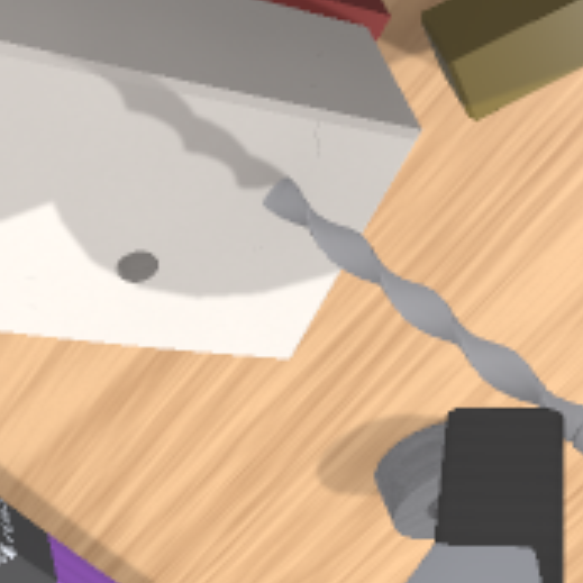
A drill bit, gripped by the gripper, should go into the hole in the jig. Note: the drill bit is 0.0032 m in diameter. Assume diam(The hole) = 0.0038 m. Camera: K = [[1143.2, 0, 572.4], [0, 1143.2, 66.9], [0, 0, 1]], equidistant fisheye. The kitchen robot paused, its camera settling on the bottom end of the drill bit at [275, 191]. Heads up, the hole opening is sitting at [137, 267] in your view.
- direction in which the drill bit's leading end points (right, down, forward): [-0.79, -0.50, 0.35]
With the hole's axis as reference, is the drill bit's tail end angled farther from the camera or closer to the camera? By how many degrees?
farther, 10°
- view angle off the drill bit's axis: 61°
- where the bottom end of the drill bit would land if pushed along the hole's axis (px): [273, 184]
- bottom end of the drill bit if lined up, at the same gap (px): [139, 274]
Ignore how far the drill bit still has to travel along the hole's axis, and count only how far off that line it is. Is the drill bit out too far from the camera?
No
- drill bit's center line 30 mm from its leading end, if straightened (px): [395, 486]
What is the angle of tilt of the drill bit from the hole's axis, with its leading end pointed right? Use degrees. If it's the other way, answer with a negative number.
-28
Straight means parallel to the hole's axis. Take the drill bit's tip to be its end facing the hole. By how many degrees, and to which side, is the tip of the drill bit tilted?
28° to the left
